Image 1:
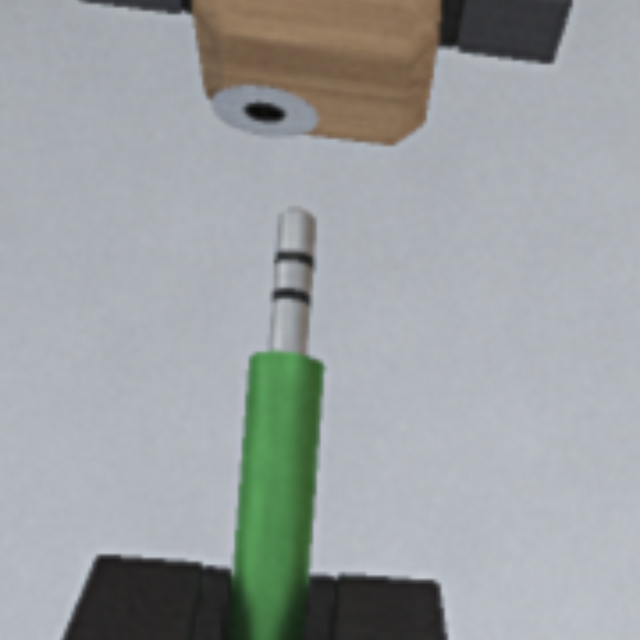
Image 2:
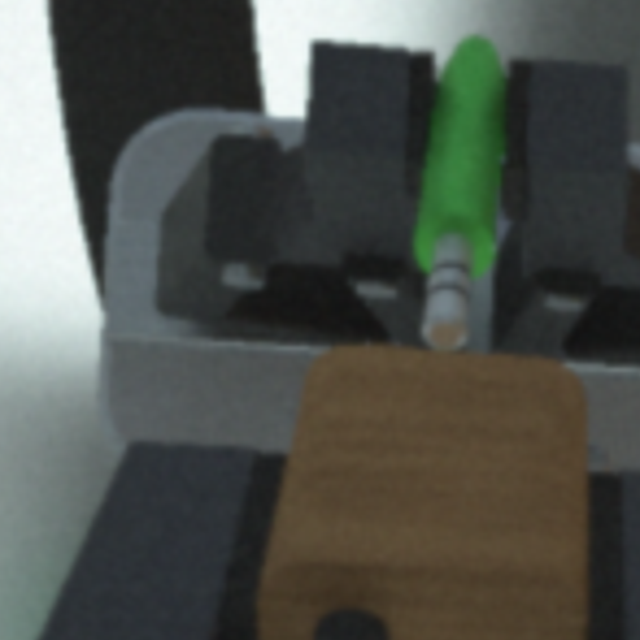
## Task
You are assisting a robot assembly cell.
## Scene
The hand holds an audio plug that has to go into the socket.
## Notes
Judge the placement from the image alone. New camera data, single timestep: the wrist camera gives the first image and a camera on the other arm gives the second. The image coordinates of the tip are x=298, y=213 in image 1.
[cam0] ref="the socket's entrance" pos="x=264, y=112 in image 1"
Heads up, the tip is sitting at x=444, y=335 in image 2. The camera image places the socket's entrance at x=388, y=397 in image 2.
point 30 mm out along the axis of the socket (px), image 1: x=239, y=433
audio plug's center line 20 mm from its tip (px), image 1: x=282, y=428
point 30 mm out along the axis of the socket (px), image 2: x=417, y=207
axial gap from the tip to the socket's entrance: 9.2 mm
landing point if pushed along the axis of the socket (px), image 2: x=437, y=399
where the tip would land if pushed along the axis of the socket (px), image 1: x=305, y=117
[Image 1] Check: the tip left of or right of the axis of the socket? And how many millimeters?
3.6 mm right
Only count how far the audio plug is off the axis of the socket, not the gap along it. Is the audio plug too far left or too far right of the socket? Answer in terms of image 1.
right
